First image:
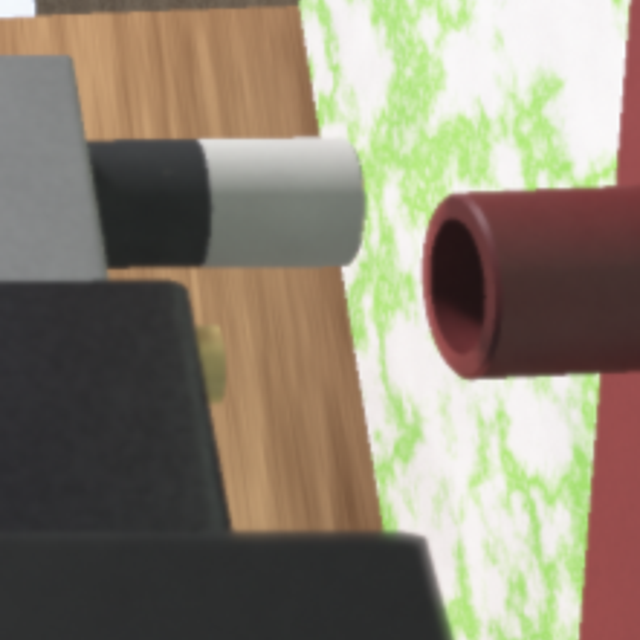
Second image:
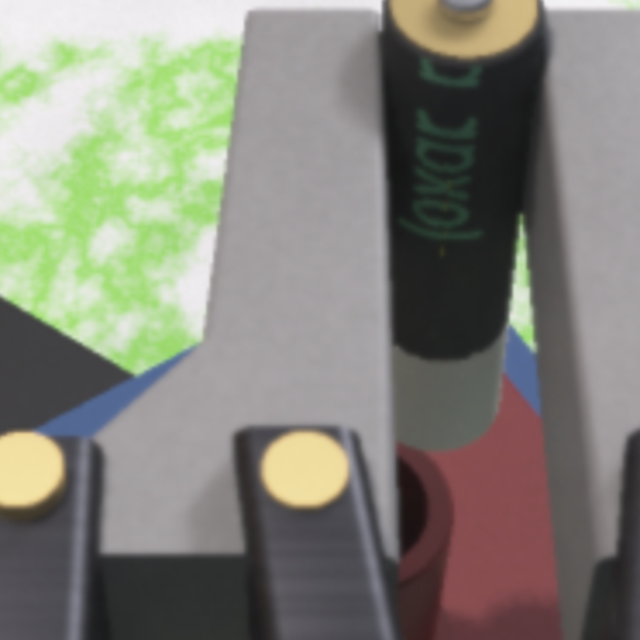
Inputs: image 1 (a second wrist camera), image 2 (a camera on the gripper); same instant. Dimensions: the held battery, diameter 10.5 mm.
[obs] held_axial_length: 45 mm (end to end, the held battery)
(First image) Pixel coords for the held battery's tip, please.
(348, 202)
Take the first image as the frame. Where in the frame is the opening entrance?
(456, 286)
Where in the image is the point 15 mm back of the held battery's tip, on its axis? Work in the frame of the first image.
(163, 203)
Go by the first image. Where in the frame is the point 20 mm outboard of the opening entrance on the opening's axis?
(215, 297)
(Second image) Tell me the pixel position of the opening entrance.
(360, 505)
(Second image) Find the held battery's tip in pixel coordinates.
(433, 398)
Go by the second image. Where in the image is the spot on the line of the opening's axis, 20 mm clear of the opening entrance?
(371, 375)
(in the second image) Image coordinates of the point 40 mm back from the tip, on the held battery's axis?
(460, 47)
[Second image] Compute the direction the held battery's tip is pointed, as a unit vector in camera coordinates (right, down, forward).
[0.00, 0.69, 0.72]
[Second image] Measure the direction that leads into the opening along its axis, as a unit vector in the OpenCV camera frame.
[-0.02, 0.64, 0.76]
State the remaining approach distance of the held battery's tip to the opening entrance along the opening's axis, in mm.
9.0 mm
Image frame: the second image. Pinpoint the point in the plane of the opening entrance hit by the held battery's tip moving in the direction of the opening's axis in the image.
(426, 454)
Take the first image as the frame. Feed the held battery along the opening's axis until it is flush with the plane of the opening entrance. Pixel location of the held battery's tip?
(456, 197)
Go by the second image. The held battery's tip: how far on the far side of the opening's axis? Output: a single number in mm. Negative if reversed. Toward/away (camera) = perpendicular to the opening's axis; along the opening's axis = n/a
5.4
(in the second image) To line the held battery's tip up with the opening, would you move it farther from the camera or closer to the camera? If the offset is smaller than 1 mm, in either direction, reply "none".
Closer
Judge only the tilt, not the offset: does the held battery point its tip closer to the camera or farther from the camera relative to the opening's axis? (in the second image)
Closer
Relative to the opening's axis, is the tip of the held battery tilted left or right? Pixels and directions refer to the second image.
Right
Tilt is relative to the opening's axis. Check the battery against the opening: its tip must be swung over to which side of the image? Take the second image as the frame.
Left
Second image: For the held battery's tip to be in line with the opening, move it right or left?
Left
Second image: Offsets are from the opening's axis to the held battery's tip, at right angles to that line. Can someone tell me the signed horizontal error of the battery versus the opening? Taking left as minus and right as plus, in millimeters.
+4.9 mm
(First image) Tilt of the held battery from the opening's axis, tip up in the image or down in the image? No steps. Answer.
Down
